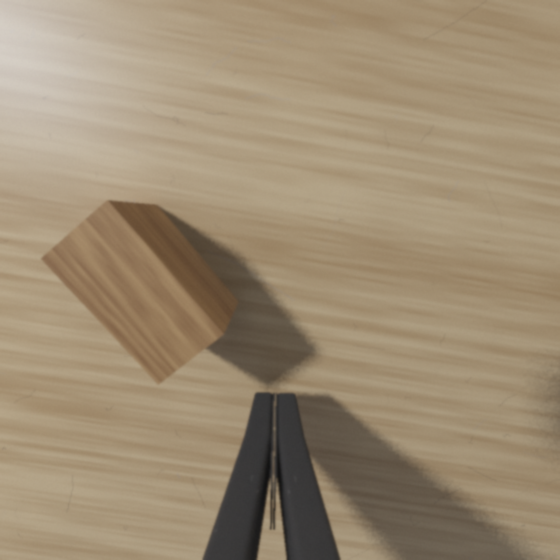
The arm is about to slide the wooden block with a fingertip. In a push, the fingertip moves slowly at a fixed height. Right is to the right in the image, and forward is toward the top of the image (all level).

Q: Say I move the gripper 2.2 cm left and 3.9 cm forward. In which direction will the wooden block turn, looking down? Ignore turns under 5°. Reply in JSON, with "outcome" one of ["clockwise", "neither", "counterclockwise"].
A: {"outcome": "counterclockwise"}

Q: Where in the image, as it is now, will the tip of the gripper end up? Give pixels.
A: (208, 304)

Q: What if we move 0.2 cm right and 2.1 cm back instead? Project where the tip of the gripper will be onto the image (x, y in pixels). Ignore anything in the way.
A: (281, 465)

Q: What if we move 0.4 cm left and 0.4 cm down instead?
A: (265, 406)

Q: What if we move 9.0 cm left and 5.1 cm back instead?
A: (35, 537)

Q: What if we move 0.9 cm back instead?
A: (274, 436)
